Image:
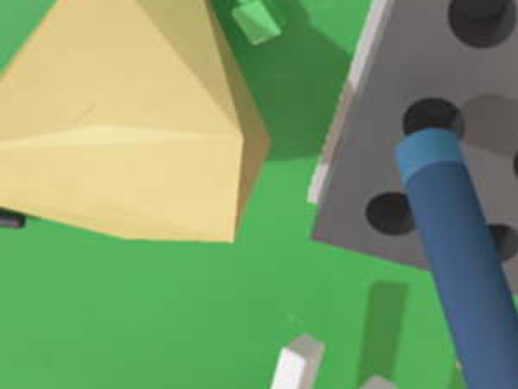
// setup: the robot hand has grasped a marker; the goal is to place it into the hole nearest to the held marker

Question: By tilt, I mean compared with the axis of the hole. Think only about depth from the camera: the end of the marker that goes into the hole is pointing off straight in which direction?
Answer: Toward the camera

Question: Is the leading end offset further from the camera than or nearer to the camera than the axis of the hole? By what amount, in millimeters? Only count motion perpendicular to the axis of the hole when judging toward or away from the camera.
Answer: Nearer, 3.0 mm

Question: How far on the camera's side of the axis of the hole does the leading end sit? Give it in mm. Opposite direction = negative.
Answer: 3.0

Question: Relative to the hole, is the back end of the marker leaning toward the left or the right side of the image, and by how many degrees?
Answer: Toward the right side, 16 degrees

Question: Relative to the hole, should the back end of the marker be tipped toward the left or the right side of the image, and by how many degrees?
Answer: Toward the left side, 16 degrees

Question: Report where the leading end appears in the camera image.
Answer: (425, 145)

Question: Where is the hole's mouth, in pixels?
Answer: (433, 125)

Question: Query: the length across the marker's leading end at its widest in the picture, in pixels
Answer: 57 px

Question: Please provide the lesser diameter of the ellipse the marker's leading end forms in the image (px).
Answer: 31 px

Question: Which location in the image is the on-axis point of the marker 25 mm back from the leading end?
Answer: (451, 223)

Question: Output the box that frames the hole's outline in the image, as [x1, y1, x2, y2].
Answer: [402, 97, 465, 151]

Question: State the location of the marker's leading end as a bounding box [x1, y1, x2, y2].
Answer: [397, 127, 453, 162]

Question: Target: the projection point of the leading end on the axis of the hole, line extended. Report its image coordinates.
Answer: (433, 154)

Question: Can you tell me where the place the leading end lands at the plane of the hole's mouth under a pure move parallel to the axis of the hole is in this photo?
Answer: (426, 116)

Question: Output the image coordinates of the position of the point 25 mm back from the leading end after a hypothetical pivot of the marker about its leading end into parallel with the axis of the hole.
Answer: (424, 201)
